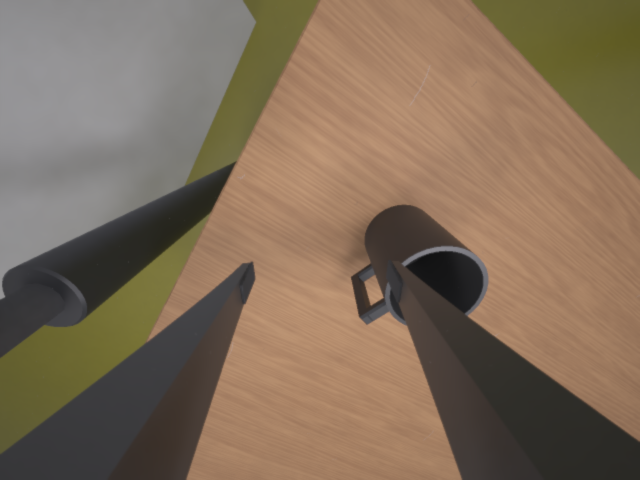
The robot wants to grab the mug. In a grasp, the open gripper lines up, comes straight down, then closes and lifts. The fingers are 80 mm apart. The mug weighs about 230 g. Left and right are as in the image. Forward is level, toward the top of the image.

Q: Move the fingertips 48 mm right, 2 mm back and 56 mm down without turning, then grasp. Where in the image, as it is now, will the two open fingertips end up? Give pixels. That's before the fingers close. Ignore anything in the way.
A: [330, 234] and [429, 233]

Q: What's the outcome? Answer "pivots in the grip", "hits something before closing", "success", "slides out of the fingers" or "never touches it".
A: hits something before closing
